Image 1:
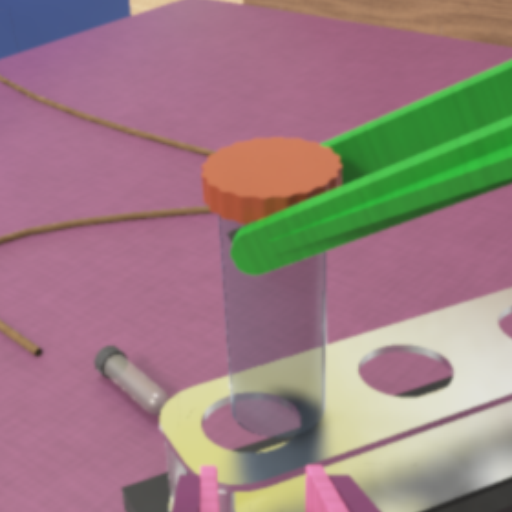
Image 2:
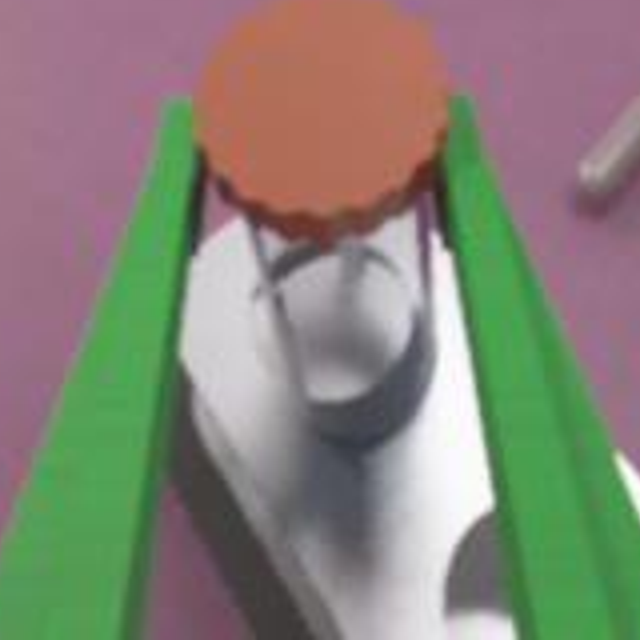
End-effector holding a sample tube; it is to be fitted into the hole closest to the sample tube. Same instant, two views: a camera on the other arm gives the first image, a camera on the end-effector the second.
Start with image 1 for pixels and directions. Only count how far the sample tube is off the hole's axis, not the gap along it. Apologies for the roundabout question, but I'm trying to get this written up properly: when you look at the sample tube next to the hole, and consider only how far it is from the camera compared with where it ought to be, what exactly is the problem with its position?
It's too far from the camera

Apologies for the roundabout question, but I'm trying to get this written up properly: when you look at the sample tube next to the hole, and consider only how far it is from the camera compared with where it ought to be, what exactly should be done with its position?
Move it closer to the camera

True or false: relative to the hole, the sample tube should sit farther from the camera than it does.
False

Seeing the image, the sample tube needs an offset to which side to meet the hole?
The left

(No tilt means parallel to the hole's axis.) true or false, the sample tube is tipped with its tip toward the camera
false

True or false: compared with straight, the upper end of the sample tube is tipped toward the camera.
True

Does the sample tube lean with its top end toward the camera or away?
toward
